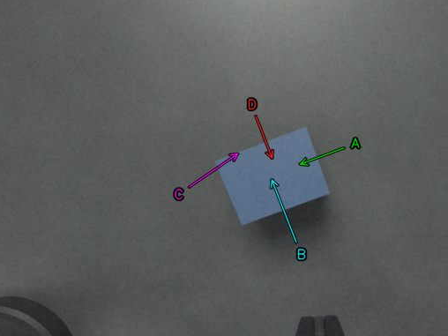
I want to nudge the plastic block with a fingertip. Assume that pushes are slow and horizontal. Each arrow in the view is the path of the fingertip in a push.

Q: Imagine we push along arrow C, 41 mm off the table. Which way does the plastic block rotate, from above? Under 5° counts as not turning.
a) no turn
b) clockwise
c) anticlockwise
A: b
